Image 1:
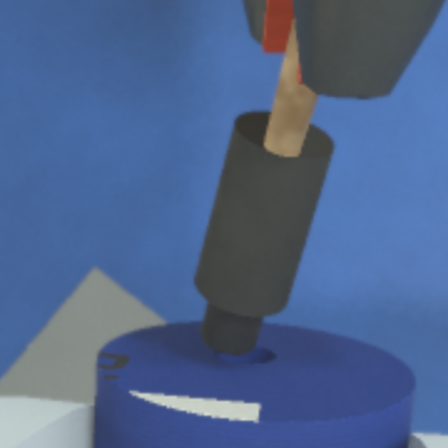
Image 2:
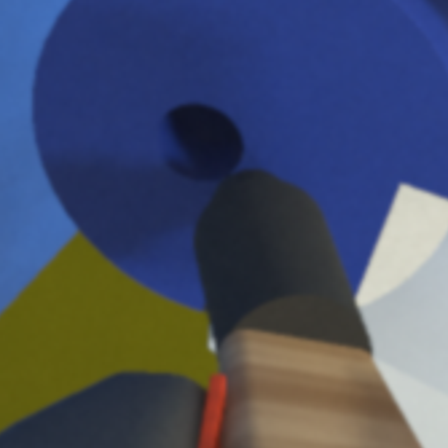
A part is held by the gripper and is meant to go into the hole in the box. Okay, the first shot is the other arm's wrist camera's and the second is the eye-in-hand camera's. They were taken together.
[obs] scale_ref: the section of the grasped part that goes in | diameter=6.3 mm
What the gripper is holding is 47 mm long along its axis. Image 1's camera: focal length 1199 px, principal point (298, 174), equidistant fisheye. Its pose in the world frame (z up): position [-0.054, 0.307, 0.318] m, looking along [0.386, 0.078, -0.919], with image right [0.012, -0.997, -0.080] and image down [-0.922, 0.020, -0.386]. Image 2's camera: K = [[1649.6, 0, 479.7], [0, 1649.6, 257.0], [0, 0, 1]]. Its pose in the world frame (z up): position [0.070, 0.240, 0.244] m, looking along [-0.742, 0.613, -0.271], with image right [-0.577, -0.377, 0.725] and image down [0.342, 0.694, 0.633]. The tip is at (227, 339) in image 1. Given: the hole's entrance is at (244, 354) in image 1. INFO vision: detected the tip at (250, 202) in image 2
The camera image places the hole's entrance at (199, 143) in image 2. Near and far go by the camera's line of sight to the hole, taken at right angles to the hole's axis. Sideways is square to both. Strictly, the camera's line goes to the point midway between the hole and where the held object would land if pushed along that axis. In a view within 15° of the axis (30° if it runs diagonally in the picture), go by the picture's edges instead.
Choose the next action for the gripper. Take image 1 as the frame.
Tilt the part's tail end 10 degrees to the left and 17 degrees further from the camera, pivoting on its tip. Move the part 0.20 cm to the right and 0.54 cm further from the camera. Then guide it straight in.
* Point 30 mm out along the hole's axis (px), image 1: (264, 93)
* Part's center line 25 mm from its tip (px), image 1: (284, 136)
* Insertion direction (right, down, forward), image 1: [-0.08, 0.99, 0.15]
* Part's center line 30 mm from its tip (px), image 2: (308, 399)
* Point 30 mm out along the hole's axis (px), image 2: (98, 360)
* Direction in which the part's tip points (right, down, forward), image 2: [-0.25, -0.45, 0.86]
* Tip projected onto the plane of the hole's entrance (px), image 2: (258, 182)
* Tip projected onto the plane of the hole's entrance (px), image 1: (225, 367)
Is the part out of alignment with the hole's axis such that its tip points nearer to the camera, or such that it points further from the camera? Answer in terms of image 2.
Further
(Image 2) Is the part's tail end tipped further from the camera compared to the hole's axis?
No
